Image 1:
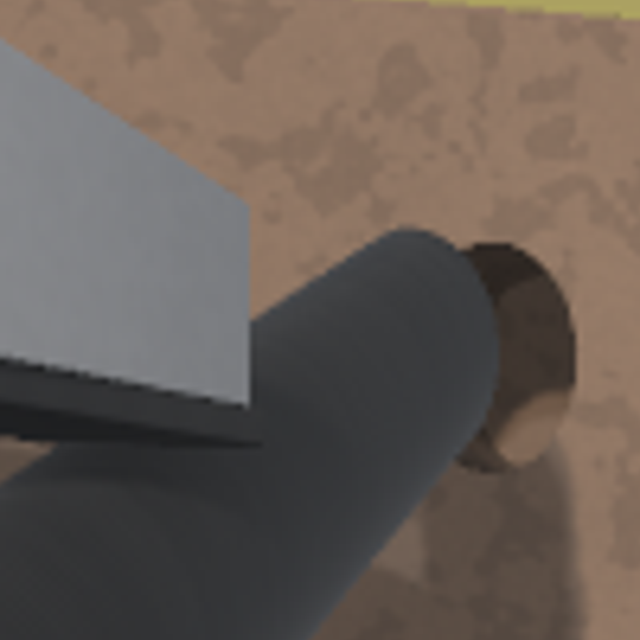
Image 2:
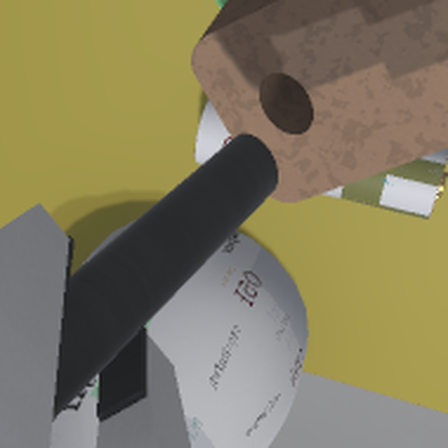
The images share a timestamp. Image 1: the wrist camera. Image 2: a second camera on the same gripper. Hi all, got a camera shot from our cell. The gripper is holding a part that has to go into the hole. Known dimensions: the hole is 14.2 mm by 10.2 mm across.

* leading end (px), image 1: (416, 347)
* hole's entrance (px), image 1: (492, 358)
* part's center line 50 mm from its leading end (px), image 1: (181, 562)
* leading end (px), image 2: (253, 164)
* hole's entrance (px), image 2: (286, 104)
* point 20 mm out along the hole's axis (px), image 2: (261, 153)
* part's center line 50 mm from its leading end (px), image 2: (134, 276)
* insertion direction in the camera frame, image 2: [0.34, -0.62, 0.70]
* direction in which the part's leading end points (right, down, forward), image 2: [0.44, -0.46, 0.77]
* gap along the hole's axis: 25.6 mm
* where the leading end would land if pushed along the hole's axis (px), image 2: (286, 100)
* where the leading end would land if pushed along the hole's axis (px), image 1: (485, 368)
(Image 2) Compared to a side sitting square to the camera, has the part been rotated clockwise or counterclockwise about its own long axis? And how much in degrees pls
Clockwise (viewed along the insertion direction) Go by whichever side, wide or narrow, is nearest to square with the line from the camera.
clockwise, 18°
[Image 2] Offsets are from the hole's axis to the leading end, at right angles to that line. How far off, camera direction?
0.7 mm too close to the camera.
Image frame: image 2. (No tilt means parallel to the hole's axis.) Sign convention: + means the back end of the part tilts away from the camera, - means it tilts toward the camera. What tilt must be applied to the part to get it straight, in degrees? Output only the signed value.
+7
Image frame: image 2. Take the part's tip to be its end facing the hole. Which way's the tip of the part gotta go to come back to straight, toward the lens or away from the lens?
Toward
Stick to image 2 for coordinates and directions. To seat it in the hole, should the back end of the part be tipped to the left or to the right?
right
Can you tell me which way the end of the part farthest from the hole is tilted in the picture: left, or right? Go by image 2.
Left
